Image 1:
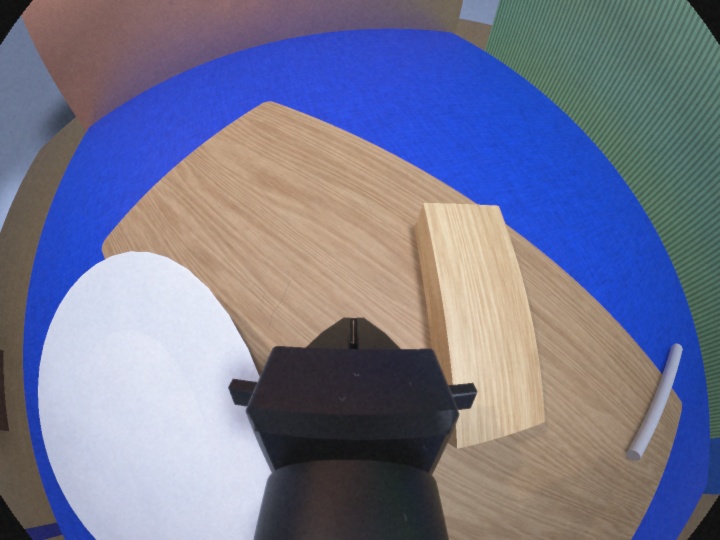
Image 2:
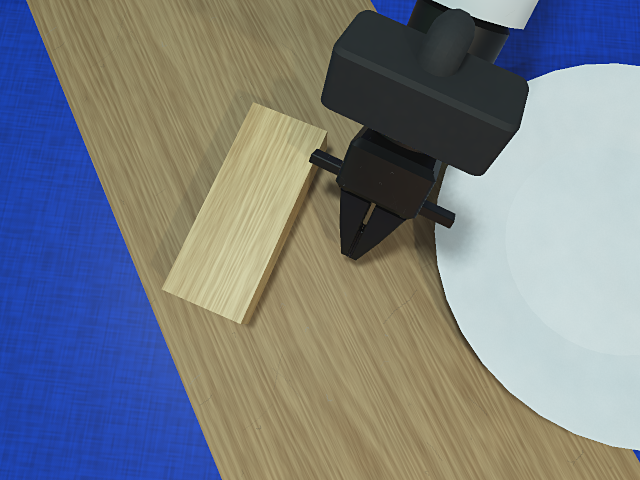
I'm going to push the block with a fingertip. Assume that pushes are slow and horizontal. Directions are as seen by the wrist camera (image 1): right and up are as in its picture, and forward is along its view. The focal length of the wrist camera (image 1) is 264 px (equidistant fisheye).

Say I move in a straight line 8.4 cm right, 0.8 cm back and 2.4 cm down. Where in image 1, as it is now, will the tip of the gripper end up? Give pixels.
(504, 364)

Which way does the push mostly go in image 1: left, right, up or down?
right

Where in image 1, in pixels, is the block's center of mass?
(479, 315)

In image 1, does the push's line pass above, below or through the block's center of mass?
Below it

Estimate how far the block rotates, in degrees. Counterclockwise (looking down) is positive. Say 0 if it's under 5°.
35

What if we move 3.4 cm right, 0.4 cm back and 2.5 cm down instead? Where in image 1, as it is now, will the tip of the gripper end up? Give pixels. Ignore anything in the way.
(419, 372)
